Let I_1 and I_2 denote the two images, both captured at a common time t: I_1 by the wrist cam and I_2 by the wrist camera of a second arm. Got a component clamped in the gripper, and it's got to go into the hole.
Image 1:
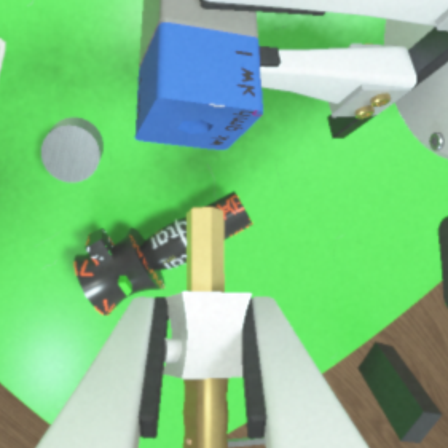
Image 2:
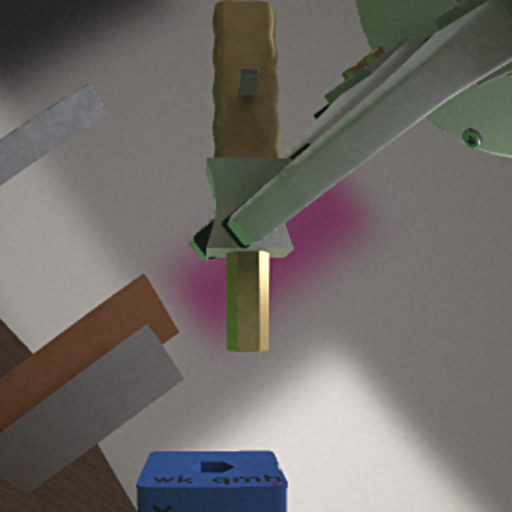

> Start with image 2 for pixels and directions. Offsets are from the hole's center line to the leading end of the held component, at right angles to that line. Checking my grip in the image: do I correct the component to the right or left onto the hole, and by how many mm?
Left, 5.1 mm
